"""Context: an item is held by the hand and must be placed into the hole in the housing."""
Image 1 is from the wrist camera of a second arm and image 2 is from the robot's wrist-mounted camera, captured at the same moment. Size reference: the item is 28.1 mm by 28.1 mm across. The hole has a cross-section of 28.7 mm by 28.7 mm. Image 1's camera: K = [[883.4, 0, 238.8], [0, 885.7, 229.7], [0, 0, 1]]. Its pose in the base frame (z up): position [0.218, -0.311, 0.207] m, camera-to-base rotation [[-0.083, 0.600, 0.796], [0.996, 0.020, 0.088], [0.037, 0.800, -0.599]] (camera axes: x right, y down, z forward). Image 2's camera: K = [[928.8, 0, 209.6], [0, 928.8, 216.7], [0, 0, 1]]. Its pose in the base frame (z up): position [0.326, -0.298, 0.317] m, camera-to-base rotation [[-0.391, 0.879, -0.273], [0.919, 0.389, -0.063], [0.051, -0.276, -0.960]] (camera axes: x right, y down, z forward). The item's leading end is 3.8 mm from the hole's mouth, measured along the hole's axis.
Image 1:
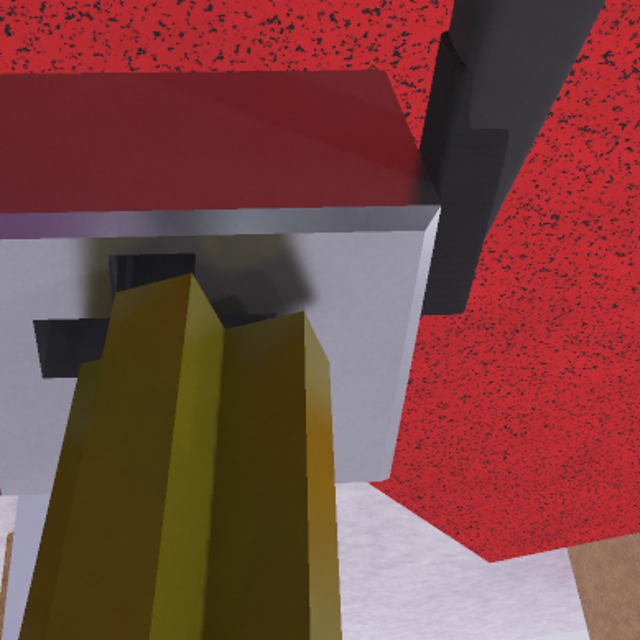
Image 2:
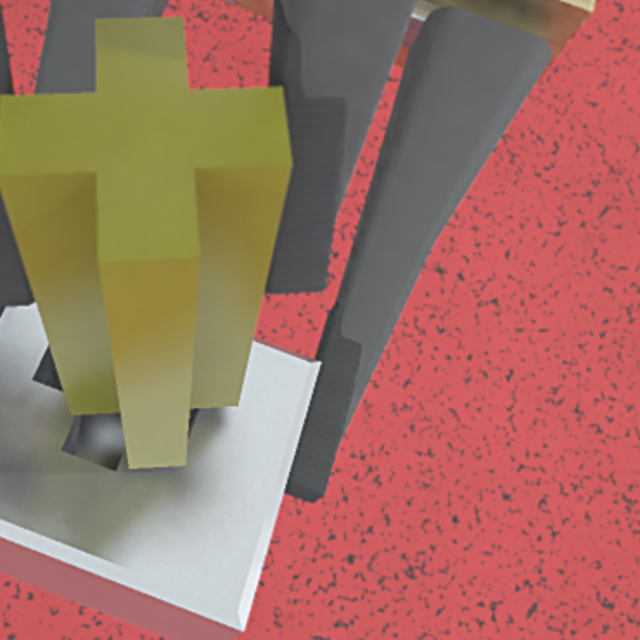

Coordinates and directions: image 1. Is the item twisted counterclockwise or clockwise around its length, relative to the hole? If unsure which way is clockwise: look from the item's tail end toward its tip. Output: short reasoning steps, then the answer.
Across its tip, its midline runs from [98, 387] to [317, 337]
Matched to the hole, that would run from [85, 357] to [322, 368]
So it's rolled about 23° counterclockwise
So: counterclockwise
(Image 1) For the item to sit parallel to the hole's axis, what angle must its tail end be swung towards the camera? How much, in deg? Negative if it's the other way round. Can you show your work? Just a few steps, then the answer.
Tip at [203, 363]
30 mm back along its center line: [180, 613]
If it were straight, that would be at [212, 601]
The difference has a component of 14.1 px away from the camera
At about 5.92 px/mm, that's 14.1 / 5.92 = 2.4 mm
Its tail end leans asin(2.4 / 30) = 5° that way, so its tip points towards the camera
So: 5
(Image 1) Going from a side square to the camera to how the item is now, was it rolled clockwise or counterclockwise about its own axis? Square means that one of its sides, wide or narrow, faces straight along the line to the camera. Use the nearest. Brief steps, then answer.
Across its tip, its midline runs from [98, 387] to [317, 337]
Square to the camera, that would run from [84, 352] to [321, 373]
So it's rolled about 26° counterclockwise
So: counterclockwise
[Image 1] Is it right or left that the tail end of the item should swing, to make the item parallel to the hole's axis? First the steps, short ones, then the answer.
Tip at [203, 363]
30 mm back along its center line: [180, 613]
If it were straight, that would be at [212, 601]
The difference has a component of 31.7 px left
At about 10.89 px/mm, that's 31.7 / 10.89 = 2.9 mm
Its tail end leans asin(2.9 / 30) = 6° that way, so its tip points right
So: right
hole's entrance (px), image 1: [156, 346]
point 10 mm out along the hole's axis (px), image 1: [155, 409]
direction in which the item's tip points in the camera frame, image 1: [0.04, -0.66, 0.75]
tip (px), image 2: [154, 384]
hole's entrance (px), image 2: [120, 384]
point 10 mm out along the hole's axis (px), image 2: [124, 362]
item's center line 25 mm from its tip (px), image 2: [152, 329]
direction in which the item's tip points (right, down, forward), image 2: [-0.04, 0.48, 0.88]
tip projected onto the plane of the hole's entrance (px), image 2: [151, 392]
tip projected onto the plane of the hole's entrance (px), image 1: [202, 340]
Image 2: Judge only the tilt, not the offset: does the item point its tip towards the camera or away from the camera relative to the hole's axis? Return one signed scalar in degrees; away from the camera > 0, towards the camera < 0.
4
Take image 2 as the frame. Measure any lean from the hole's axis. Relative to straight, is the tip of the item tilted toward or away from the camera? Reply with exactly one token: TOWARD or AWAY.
AWAY
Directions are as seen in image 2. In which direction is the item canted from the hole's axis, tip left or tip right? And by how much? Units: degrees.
6 degrees right
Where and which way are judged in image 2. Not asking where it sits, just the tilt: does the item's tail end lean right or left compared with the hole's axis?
left
